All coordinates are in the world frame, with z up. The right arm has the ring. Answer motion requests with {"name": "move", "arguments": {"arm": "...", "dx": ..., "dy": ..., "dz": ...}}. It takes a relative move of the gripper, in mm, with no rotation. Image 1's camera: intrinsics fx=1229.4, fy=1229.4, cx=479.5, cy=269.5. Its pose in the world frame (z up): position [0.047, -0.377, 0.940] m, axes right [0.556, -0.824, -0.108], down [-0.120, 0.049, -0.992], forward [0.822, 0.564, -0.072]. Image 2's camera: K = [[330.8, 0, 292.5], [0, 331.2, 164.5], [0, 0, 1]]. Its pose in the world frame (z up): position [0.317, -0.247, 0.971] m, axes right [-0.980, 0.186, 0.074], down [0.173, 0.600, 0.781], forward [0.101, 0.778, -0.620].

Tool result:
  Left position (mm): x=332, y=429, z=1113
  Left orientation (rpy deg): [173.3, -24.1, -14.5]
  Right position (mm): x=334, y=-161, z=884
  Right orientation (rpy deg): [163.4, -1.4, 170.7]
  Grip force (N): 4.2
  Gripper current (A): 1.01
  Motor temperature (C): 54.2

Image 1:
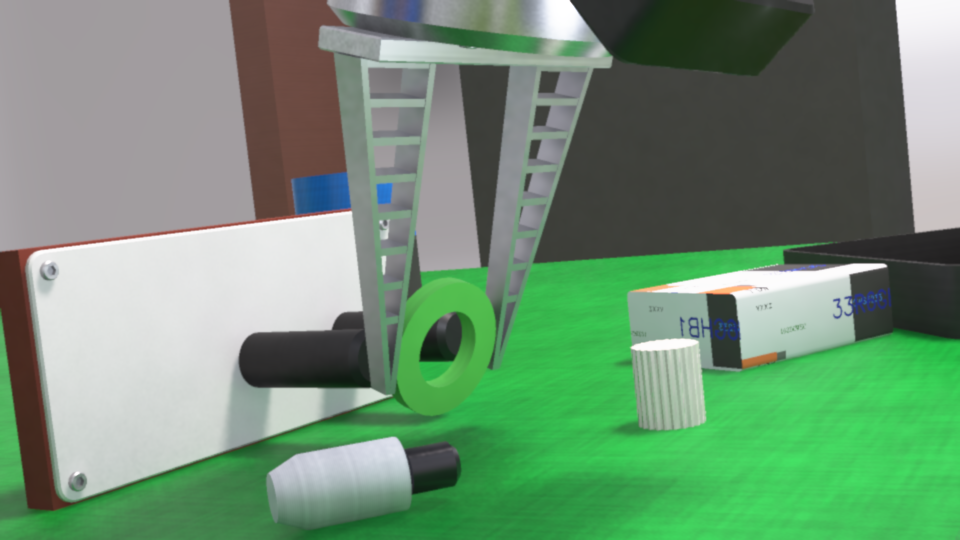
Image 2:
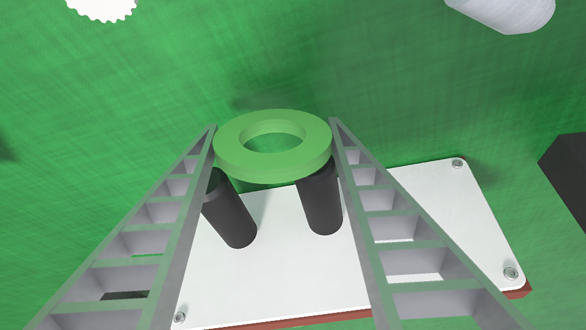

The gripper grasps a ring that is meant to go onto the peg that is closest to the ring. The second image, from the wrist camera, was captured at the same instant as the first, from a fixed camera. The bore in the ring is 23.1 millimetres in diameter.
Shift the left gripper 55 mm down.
{"name": "move", "arguments": {"arm": "left", "dx": 0, "dy": 0, "dz": -55}}
